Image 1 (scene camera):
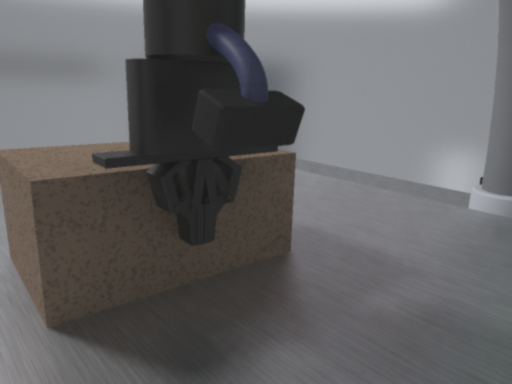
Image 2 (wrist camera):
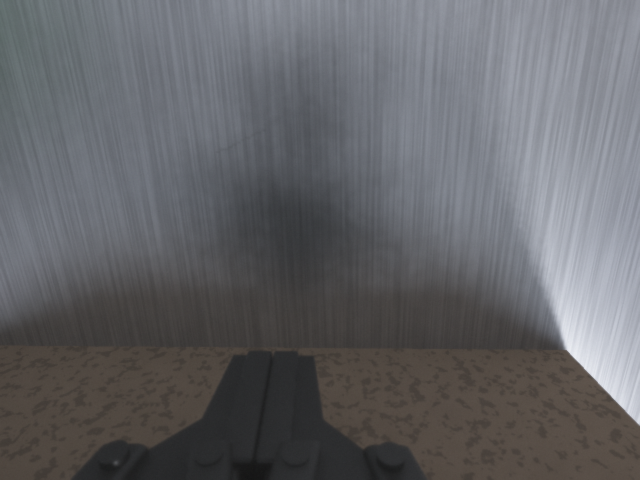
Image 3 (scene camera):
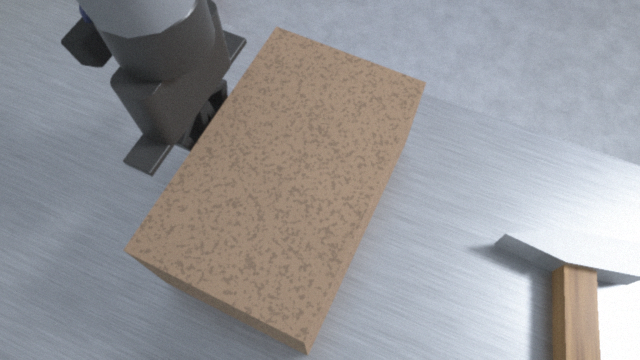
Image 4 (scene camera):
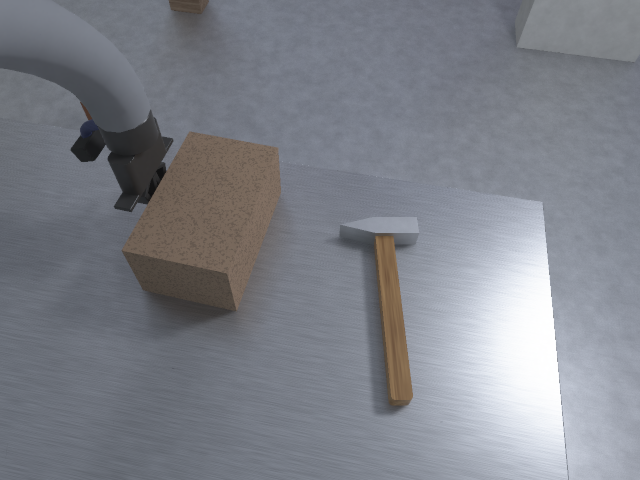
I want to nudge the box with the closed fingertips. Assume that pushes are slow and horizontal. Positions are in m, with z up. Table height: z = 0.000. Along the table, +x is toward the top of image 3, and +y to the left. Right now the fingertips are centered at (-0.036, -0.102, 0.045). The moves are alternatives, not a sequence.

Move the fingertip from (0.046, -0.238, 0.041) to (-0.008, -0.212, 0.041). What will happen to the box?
It slides along with almost no turn.

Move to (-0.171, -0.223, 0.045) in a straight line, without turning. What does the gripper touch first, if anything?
The box

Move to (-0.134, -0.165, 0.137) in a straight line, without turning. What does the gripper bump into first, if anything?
The box
